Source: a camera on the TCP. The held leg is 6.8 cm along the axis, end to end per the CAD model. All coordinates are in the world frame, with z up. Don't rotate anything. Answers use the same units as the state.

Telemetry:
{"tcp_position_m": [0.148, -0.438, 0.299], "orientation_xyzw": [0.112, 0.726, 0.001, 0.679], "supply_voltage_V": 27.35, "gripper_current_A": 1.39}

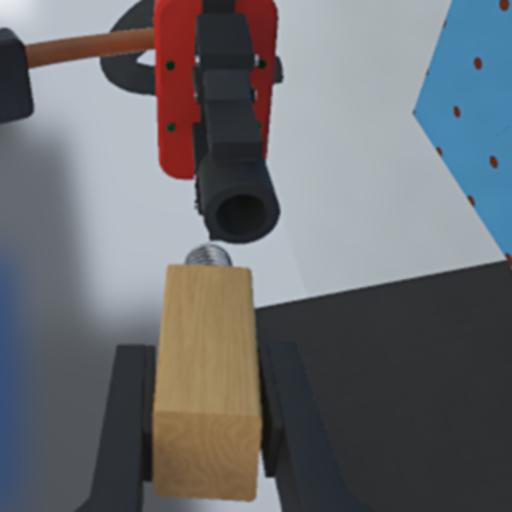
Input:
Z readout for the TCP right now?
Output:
0.299 m
